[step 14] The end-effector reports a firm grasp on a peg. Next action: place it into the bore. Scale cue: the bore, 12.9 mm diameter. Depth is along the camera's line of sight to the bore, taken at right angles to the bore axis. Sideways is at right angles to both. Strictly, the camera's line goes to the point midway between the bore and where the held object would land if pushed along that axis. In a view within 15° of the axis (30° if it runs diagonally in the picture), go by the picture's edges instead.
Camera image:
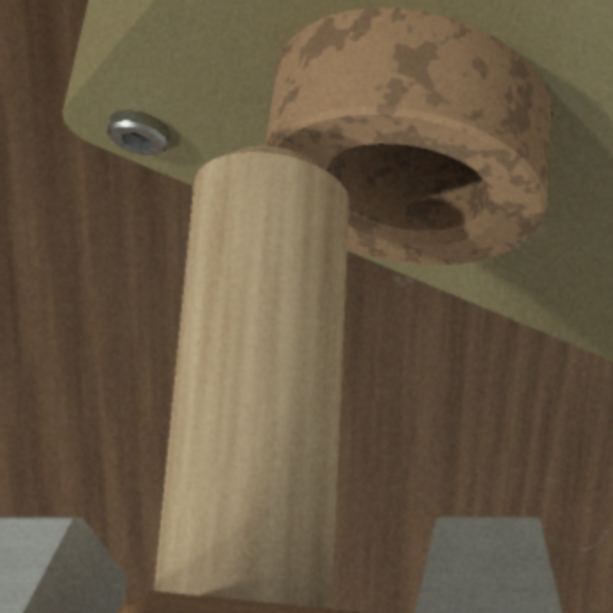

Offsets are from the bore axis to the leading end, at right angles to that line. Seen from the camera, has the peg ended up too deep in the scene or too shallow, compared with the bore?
Too shallow

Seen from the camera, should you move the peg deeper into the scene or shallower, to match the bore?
Deeper

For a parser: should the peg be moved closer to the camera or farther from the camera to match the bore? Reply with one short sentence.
It should be moved farther from the camera.

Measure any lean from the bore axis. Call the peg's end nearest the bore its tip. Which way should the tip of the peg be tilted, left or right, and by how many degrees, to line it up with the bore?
Right, 4 degrees

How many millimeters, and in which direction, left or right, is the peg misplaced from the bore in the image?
10 mm, left
